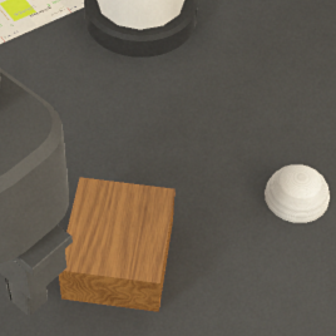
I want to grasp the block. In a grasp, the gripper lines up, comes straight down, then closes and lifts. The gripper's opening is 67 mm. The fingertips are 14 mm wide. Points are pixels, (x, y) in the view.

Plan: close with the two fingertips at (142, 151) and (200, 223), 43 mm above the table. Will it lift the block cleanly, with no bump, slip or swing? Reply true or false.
false
